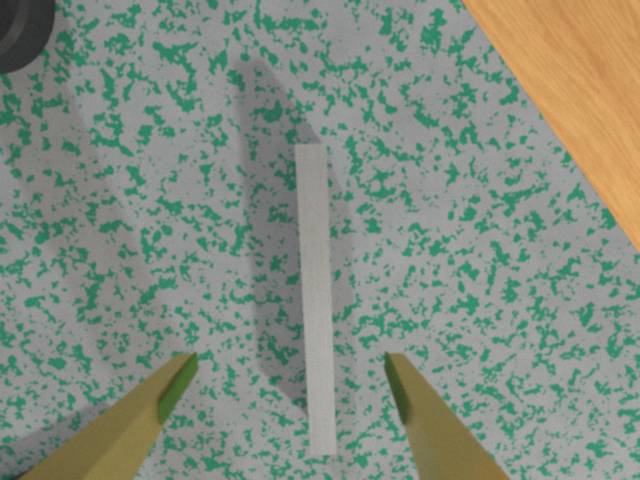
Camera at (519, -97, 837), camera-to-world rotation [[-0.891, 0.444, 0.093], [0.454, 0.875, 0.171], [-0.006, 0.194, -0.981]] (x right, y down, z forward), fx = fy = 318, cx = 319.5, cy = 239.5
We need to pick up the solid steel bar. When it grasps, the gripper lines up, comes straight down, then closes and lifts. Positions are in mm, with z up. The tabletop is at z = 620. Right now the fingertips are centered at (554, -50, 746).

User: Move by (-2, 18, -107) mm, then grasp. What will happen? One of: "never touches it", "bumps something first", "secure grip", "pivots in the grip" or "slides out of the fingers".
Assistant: secure grip

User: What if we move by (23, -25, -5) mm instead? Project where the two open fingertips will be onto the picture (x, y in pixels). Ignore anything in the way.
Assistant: (104, 317) and (285, 317)

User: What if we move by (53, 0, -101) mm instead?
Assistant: (187, 305) and (278, 305)

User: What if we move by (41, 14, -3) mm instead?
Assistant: (120, 438) and (290, 438)

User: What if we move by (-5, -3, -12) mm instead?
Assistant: (218, 328) and (386, 327)
